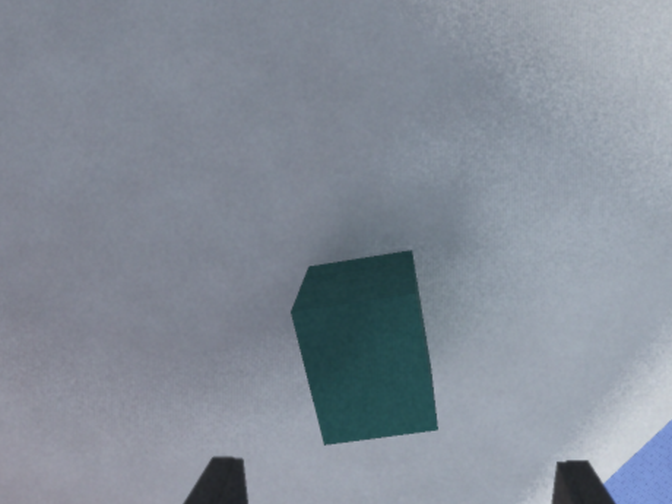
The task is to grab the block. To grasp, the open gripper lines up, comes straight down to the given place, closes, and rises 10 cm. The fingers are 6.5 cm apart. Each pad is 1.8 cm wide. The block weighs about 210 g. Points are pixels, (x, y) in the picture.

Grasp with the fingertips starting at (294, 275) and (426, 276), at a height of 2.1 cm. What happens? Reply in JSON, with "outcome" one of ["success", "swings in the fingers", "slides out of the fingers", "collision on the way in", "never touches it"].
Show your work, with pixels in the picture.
Way in: clear.
The fingers overlap it by 3.8 cm from their tips.
Width at the pads: 5.6 cm
Once gripped, the pads press on it about 5° from head-on.
Weight: about 210 g
Center of mass: (369, 343), 3.3 cm horizontally from the middle of where it's gripped
The pads can hold that.
Answer: {"outcome": "success"}
